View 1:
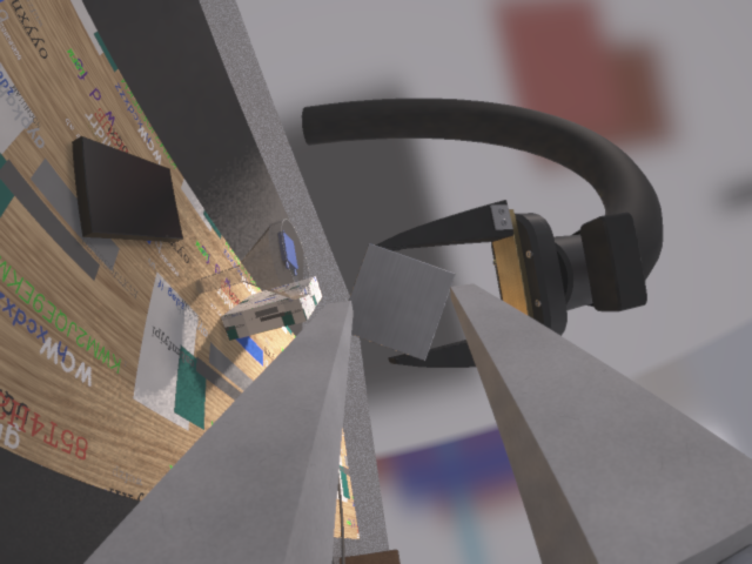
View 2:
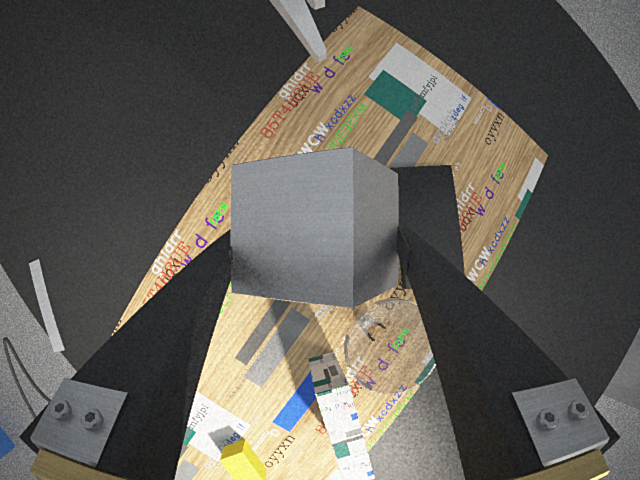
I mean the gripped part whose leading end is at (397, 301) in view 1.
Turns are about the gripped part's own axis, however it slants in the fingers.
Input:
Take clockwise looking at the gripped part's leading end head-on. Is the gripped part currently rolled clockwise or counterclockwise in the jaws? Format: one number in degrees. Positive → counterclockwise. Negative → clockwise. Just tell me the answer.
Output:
-29.0
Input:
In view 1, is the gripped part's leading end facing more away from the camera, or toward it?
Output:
Toward
